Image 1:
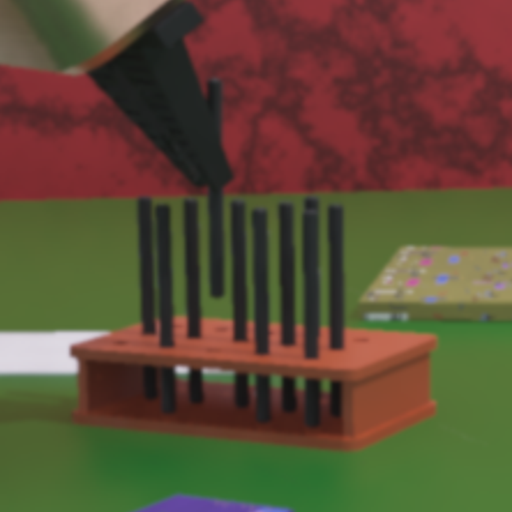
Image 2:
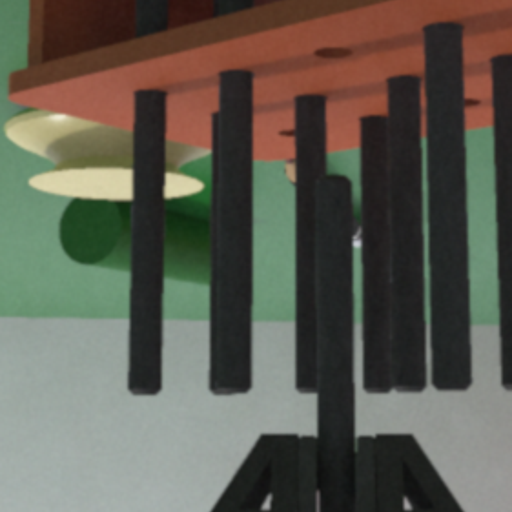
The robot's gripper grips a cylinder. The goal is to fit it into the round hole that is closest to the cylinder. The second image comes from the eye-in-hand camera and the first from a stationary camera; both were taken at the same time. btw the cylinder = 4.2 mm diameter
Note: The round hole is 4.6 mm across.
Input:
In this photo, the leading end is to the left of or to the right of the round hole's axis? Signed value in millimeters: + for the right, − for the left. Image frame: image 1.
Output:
1
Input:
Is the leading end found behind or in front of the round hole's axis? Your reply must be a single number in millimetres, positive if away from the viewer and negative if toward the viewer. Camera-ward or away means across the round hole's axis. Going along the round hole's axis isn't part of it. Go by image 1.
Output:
1
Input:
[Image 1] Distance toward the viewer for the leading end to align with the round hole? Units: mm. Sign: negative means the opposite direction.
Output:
1
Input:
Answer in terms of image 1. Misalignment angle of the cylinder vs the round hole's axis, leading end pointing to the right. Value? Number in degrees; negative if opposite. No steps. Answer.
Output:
-1
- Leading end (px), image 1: [217, 297]
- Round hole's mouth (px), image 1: [214, 350]
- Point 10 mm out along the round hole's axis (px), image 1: [213, 313]
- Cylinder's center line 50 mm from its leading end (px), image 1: [214, 108]
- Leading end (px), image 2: [334, 176]
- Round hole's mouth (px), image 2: [333, 52]
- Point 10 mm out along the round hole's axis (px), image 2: [333, 137]
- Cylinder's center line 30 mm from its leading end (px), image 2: [336, 442]
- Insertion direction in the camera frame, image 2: [-0.01, -0.98, 0.17]
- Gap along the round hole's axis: 14 mm
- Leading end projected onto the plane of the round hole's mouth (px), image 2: [333, 56]
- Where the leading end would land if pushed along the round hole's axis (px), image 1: [218, 350]
